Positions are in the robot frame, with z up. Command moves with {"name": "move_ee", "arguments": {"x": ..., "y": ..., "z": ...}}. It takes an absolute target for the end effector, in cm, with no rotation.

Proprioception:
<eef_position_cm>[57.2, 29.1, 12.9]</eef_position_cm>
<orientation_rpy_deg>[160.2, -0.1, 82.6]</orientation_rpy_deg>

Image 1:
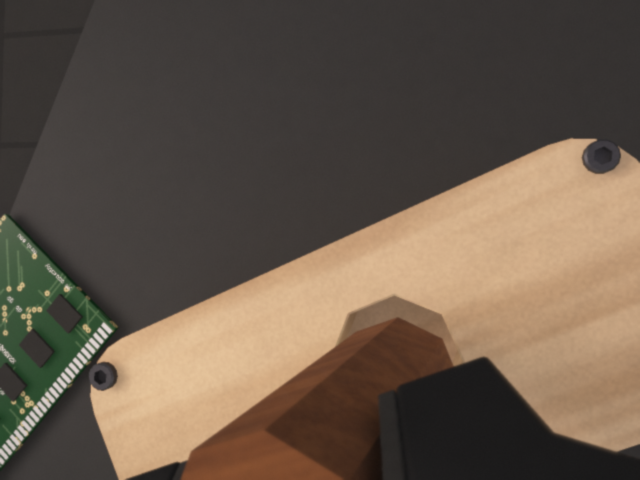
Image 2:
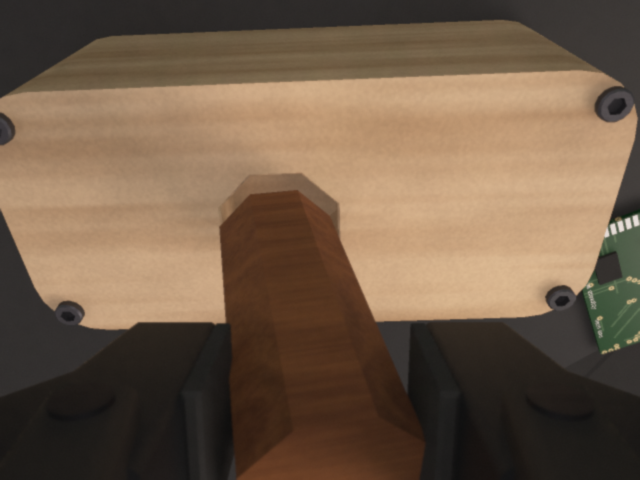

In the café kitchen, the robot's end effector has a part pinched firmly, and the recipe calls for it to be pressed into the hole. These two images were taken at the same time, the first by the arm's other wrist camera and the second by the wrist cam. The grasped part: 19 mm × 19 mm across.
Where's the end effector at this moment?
[57.2, 29.1, 12.9]
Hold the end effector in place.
{"name": "move_ee", "arguments": {"x": 57.2, "y": 29.1, "z": 12.9}}
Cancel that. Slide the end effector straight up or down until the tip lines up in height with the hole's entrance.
{"name": "move_ee", "arguments": {"x": 57.2, "y": 29.1, "z": 12.2}}
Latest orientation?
[160.2, -0.1, 82.6]
